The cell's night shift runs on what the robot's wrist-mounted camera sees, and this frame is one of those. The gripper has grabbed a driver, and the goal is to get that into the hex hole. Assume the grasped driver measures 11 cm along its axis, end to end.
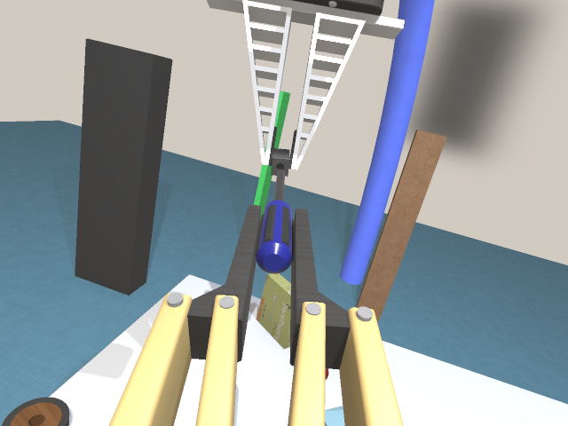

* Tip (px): (281, 172)
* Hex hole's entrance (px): (280, 167)
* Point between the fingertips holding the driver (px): (276, 225)
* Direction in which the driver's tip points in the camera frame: [0.02, -0.41, 0.91]
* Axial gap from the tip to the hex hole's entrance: 0.2 mm
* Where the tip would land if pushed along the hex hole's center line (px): (281, 172)
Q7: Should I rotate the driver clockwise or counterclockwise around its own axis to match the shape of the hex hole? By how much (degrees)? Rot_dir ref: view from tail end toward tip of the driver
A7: Can't tell exactly from this view: somewhere between 26 degrees clockwise and 5 degrees counterclockwise. I'd look again from closer, or from another side.
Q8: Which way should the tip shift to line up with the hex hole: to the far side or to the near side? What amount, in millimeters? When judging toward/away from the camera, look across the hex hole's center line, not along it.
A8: 3.6 mm to the near side
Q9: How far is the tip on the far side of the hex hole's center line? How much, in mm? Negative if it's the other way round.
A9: 3.6
